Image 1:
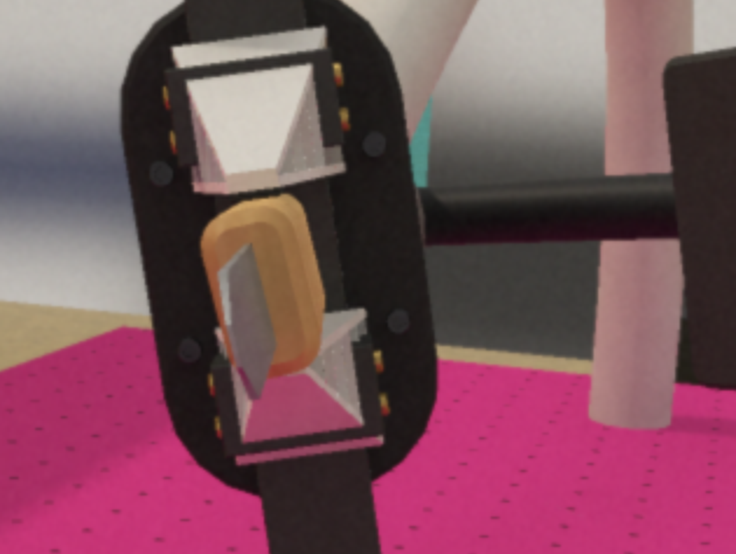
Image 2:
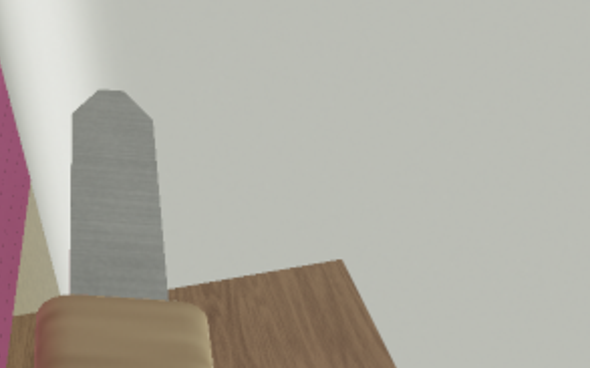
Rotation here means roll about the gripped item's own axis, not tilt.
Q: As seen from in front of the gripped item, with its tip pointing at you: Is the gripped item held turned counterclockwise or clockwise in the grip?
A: Counterclockwise

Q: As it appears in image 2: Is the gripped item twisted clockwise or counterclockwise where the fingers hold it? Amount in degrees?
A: Clockwise, 5 degrees

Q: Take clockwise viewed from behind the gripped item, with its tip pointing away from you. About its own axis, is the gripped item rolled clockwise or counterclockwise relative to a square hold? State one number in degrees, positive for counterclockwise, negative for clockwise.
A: -5

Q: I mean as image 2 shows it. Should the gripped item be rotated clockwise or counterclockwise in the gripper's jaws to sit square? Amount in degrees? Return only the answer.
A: Counterclockwise, 5 degrees
